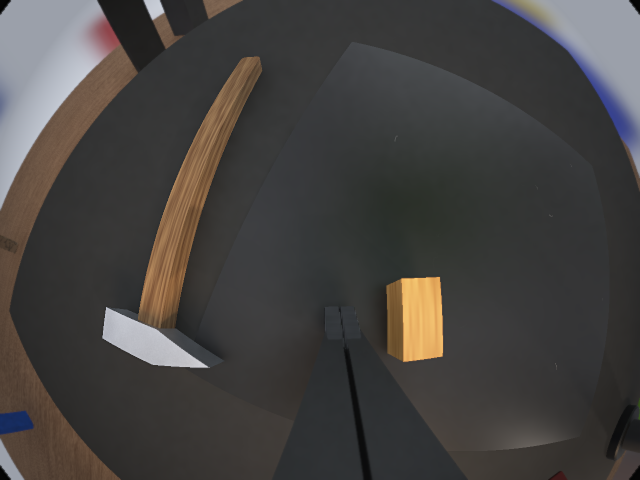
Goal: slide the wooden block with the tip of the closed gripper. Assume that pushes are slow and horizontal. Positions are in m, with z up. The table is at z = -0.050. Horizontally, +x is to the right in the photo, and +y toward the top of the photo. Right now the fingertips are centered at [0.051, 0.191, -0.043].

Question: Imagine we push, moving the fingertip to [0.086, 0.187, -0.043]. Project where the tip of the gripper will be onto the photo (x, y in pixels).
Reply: [400, 326]

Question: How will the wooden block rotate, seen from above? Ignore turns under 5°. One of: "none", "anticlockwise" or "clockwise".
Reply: anticlockwise
